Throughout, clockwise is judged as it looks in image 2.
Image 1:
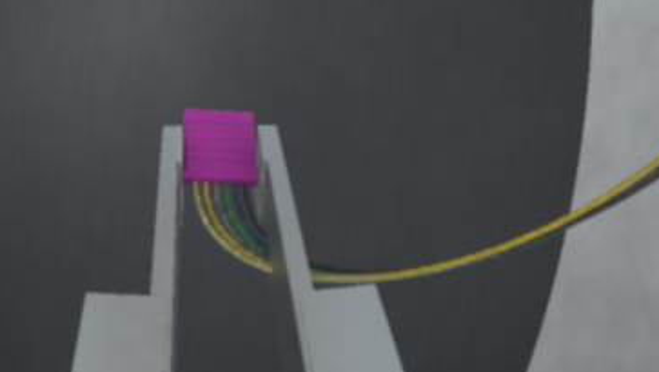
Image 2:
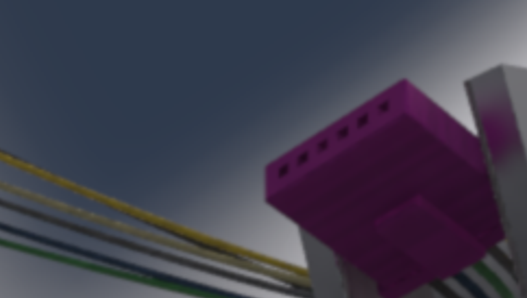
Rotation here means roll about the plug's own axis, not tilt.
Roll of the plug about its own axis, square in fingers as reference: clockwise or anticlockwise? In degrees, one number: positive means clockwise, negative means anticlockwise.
-9
